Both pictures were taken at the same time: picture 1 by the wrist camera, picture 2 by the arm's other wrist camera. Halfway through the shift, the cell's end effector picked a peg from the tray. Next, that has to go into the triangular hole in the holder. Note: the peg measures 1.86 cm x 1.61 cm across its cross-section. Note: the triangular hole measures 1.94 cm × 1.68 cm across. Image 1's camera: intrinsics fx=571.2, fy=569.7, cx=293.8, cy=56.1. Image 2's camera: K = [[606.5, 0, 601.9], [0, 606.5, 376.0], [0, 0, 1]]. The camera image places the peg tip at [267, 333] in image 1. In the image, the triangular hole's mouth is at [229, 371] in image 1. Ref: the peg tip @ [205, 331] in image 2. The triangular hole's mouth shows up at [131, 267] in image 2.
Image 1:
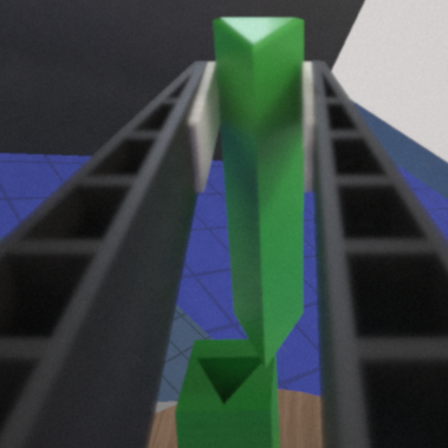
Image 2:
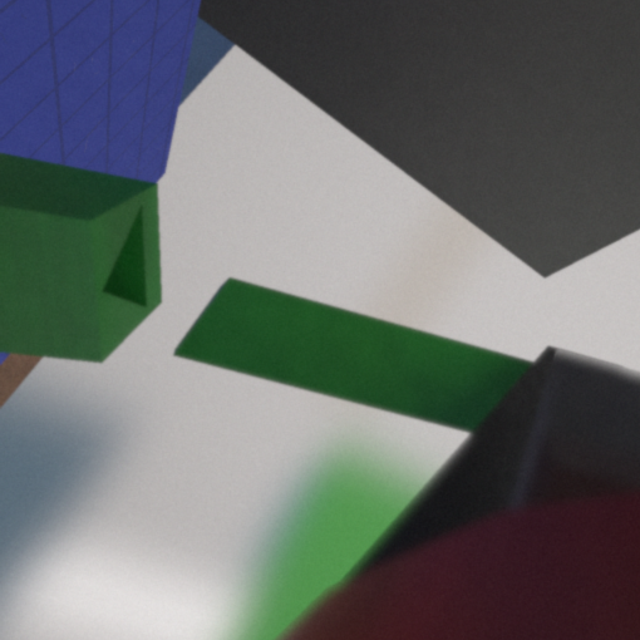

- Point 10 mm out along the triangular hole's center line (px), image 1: [227, 337]
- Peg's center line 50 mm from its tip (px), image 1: [261, 175]
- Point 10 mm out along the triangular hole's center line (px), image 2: [200, 278]
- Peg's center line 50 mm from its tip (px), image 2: [473, 402]
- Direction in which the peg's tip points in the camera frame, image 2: [-0.96, -0.27, -0.12]
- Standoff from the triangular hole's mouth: 11 mm
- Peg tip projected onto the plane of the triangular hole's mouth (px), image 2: [136, 322]
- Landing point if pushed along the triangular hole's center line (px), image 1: [269, 369]
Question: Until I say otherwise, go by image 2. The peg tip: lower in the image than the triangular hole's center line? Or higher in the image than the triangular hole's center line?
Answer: Lower
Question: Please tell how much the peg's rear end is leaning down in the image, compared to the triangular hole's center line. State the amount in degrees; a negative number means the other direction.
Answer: 7.7
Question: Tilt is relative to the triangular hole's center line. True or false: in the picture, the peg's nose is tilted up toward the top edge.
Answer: True
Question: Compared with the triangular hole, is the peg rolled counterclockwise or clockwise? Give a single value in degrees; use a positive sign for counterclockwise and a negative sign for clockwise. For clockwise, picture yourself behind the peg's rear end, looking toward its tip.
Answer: 0.0
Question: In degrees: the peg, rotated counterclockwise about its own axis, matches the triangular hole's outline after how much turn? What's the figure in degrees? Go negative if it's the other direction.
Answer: 0.0
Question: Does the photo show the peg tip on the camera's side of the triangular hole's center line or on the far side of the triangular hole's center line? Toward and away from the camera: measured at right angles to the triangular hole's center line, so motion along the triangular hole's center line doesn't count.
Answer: Far side
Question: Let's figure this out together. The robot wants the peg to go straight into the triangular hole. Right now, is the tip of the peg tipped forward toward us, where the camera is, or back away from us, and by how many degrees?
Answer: Back away from us, 13.2 degrees.
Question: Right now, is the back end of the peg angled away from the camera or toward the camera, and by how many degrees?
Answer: Toward the camera, 13.2 degrees
